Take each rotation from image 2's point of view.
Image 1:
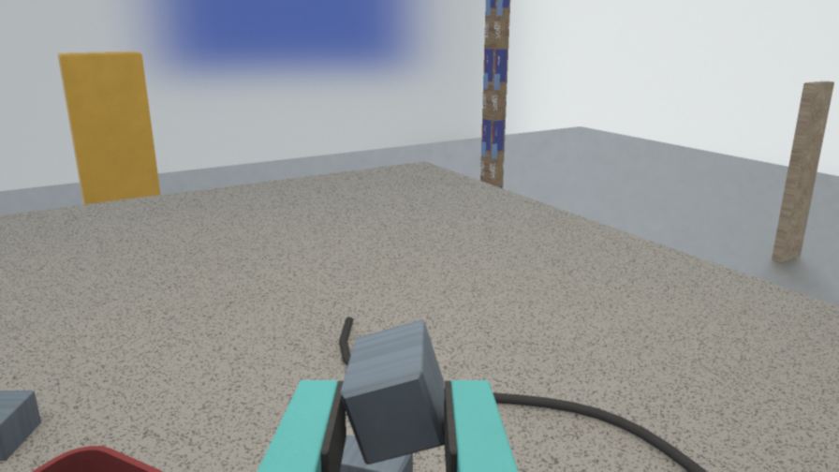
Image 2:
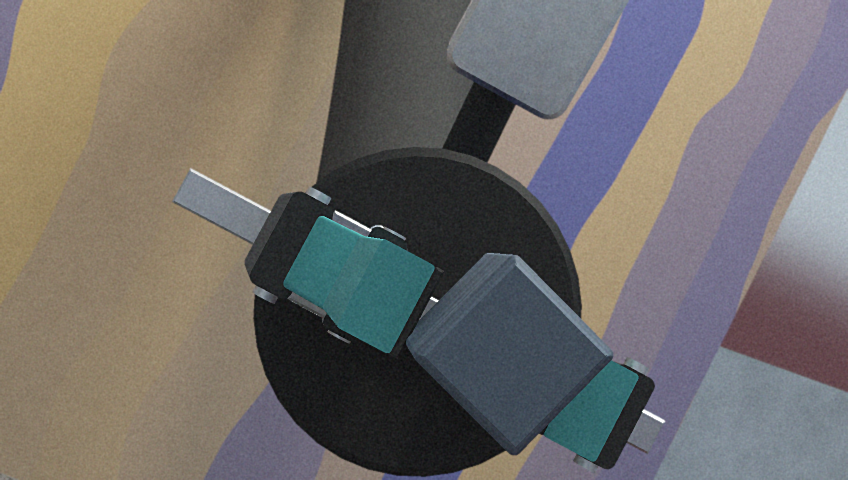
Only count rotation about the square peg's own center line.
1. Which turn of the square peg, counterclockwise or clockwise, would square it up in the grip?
Counterclockwise
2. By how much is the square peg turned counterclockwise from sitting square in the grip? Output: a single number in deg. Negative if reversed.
-17
